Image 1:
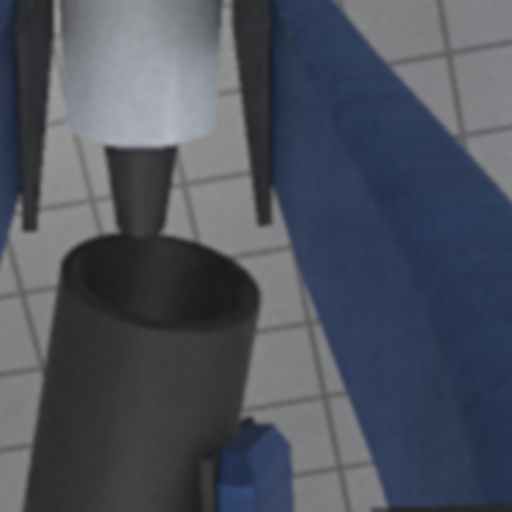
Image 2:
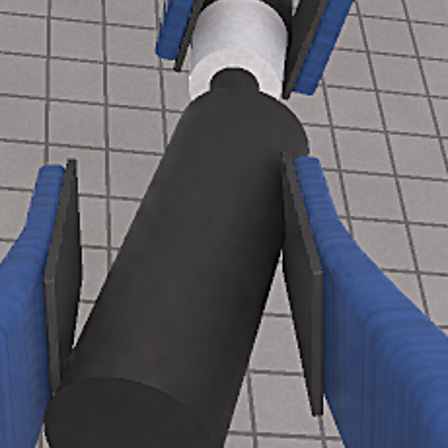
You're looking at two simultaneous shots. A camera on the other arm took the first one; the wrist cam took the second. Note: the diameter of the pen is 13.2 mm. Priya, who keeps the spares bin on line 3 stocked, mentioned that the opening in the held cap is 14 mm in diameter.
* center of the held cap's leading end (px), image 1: [161, 277]
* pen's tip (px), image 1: [140, 226]
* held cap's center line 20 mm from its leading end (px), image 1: [124, 503]
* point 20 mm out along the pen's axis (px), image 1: [140, 462]
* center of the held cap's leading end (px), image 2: [242, 142]
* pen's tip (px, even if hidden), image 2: [230, 125]
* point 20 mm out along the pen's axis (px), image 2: [219, 225]
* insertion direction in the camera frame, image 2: [0.11, -0.51, 0.85]
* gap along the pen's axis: 3.9 mm
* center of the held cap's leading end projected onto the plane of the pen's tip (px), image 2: [244, 124]
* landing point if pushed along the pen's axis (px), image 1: [161, 230]

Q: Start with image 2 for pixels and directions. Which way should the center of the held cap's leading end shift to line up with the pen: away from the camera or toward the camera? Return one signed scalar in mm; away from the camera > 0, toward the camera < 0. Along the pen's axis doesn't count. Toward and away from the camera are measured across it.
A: 0.4

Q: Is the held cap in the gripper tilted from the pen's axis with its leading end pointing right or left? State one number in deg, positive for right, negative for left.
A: 9.1

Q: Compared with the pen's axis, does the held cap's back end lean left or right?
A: left

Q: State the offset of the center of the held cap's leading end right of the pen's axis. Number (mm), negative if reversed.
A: 1.8

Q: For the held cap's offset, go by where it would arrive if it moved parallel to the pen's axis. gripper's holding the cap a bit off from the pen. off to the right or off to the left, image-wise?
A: to the right

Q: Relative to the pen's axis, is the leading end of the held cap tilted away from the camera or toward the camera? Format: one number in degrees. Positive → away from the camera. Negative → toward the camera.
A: -1.1
